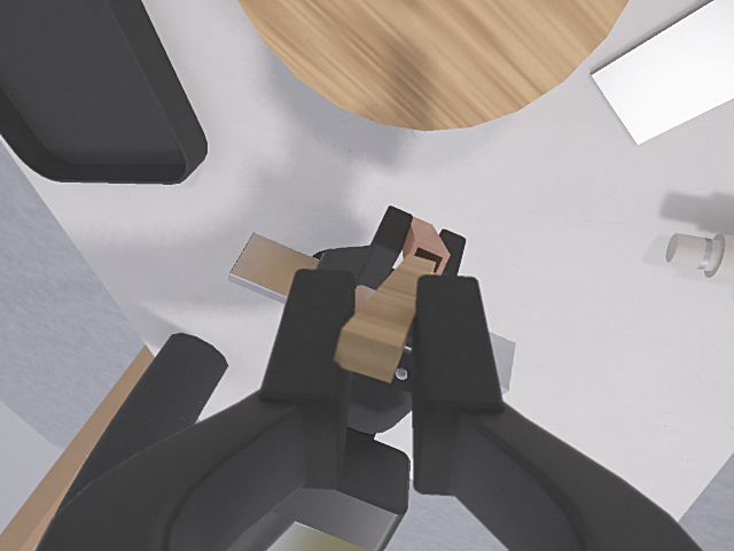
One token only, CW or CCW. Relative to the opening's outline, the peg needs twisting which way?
CW
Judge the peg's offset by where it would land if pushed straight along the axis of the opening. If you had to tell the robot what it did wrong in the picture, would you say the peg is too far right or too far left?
I'd say it's too far left.
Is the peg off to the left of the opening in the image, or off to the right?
It's off to the left.
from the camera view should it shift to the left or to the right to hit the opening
to the right
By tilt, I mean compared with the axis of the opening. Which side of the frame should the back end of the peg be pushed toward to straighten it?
Right
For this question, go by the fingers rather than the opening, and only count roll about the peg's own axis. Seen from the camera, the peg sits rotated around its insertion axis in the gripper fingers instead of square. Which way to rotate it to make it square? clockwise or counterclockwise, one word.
counterclockwise
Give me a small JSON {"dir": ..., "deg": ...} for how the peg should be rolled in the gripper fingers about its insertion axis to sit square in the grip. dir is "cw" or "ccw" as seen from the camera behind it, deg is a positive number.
{"dir": "ccw", "deg": 12}
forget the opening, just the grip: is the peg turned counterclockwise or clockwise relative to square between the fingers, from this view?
clockwise
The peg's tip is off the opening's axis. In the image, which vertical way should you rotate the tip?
Up
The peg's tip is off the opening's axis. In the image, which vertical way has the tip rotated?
Down
